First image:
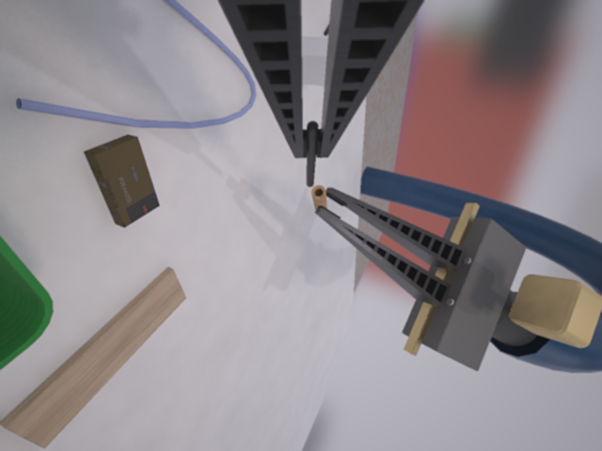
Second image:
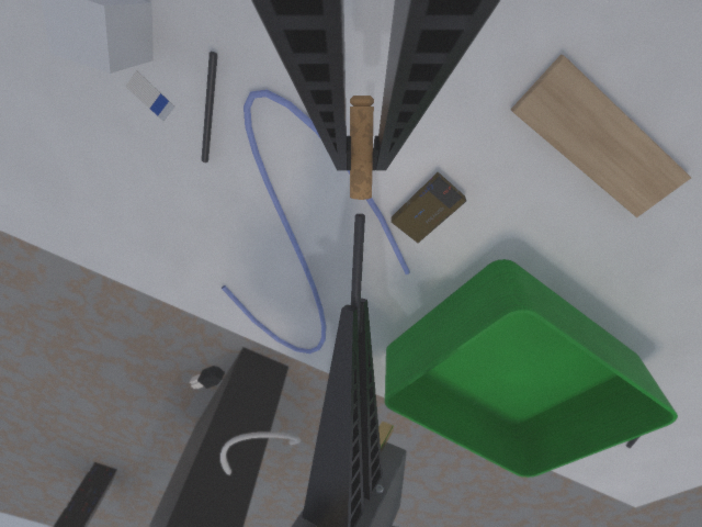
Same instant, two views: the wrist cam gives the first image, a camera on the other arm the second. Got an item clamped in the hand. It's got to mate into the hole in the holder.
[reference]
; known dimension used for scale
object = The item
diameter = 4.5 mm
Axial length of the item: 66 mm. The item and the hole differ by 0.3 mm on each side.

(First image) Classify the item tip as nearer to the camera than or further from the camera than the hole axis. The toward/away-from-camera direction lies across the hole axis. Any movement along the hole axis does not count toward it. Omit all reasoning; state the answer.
further
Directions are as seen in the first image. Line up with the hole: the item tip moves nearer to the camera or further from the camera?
nearer
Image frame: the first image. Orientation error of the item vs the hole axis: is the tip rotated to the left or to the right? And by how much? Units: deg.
left, 5°
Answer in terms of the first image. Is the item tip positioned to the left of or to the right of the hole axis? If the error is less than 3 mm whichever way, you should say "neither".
left
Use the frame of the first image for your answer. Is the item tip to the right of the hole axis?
no
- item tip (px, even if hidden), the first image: (310, 183)
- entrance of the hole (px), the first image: (318, 192)
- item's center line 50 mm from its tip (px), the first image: (311, 144)
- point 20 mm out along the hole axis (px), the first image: (316, 180)
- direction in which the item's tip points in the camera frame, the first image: [0.01, 0.21, 0.98]
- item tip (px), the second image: (360, 214)
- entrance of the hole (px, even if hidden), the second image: (360, 197)
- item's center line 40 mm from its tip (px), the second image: (355, 300)
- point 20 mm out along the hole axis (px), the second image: (360, 243)
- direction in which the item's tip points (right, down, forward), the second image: [0.04, -0.94, -0.33]
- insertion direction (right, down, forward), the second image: [0.00, -0.92, -0.40]
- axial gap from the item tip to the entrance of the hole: 8.5 mm
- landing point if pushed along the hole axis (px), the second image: (360, 194)
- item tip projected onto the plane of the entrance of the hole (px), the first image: (311, 188)
